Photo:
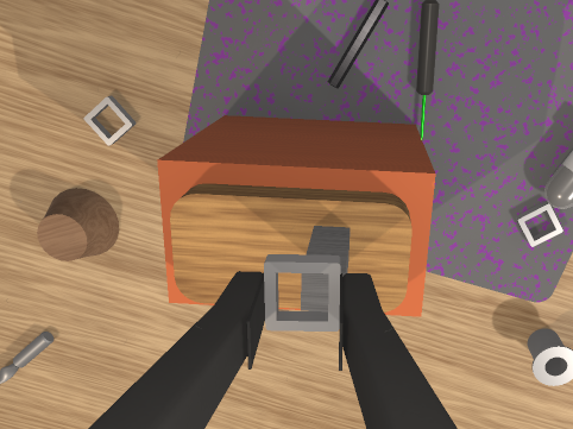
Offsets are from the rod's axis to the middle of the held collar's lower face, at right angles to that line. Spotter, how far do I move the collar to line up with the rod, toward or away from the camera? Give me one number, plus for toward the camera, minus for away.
-10.5 mm

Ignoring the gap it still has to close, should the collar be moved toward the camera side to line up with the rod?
No

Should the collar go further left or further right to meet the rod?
right

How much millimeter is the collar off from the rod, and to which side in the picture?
6.6 mm to the left
